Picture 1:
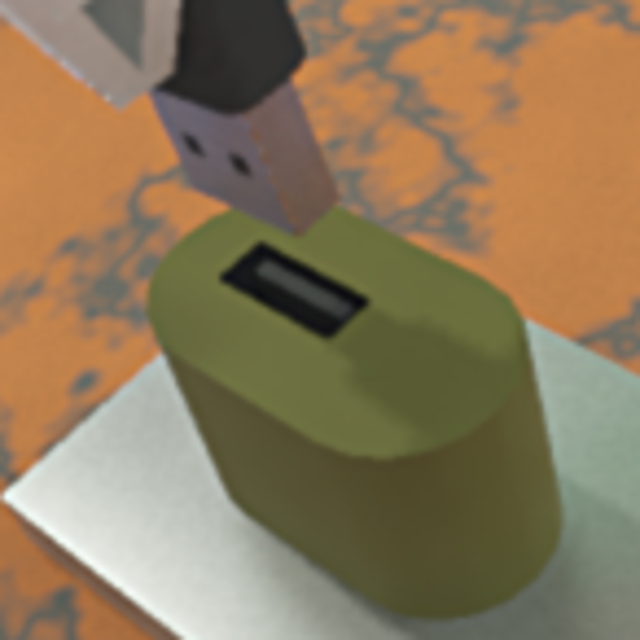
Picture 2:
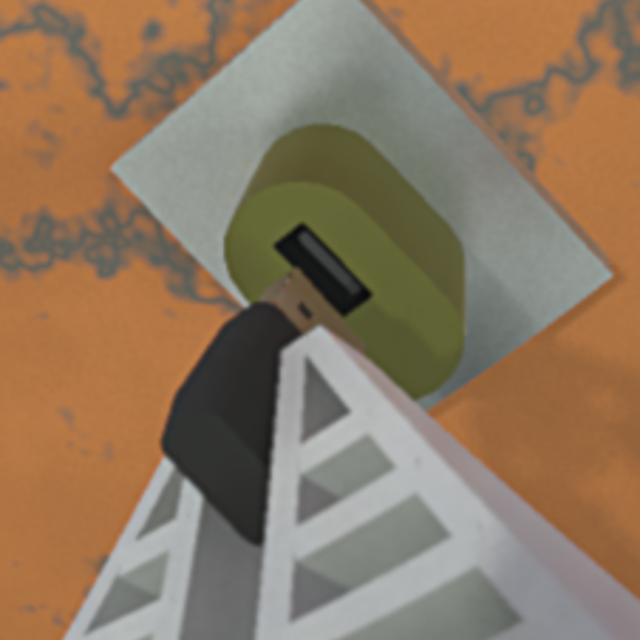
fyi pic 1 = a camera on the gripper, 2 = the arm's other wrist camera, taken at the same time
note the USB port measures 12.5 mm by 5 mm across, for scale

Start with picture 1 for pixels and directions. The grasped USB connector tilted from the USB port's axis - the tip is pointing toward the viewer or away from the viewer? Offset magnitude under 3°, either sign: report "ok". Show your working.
If it were straight, the grasped USB connector would be seen about 50° from end-on
It's seen about 54° from end-on
Its rear end leans 54 - 50 = 4° away from the viewer, so its tip points toward the viewer
Answer: Toward
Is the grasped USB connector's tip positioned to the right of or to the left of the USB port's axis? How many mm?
Right, 0.4 mm
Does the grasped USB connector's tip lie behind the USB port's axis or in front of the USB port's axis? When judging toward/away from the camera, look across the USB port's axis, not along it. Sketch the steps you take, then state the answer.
Picture 1: tip at (266, 195), USB port at (292, 289)
Picture 2: tip at (316, 317), USB port at (323, 270)
Let g be the gap along the axis, d the offset away from picture 1's camera, and s the offset to the right in picture 1
s ≈ 0.4 mm
In picture 1 it looks 6.9 mm out along the axis: 0.73 g + 0.68 d = 6.9
In picture 2 it looks 5.1 mm out along the axis: 0.46 g - 0.81 d - 0.36 s = 5.1
Solving: g = 10.1 mm, d = -0.7 mm
Answer: In front
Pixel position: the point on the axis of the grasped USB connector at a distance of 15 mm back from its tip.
(191, 28)
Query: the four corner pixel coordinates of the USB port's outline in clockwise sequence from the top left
(215, 278), (259, 239), (373, 299), (328, 342)
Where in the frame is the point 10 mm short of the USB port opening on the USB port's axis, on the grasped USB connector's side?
(258, 193)
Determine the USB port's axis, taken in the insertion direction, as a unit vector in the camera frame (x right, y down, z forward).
[0.24, 0.65, 0.72]
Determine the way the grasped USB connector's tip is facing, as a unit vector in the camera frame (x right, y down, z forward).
[0.32, 0.67, 0.67]
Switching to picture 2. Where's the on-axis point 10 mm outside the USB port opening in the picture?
(311, 311)
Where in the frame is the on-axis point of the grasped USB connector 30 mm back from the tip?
(241, 467)
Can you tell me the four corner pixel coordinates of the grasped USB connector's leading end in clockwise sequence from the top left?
(265, 288), (296, 265), (368, 346), (336, 367)
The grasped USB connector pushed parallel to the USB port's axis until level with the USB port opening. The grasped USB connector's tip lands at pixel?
(328, 275)
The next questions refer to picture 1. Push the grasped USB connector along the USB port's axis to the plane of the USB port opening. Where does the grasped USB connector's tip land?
(300, 293)
